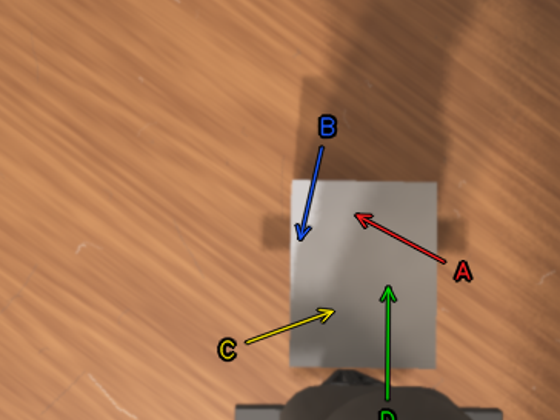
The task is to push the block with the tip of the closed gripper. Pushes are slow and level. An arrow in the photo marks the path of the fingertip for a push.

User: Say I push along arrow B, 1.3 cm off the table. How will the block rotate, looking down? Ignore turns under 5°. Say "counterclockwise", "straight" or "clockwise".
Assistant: counterclockwise

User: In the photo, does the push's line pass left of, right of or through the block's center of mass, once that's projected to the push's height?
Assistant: Left of it

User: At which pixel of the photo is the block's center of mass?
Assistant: (353, 270)

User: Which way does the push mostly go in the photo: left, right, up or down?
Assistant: down

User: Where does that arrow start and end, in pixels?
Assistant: From (321, 147) to (300, 238)
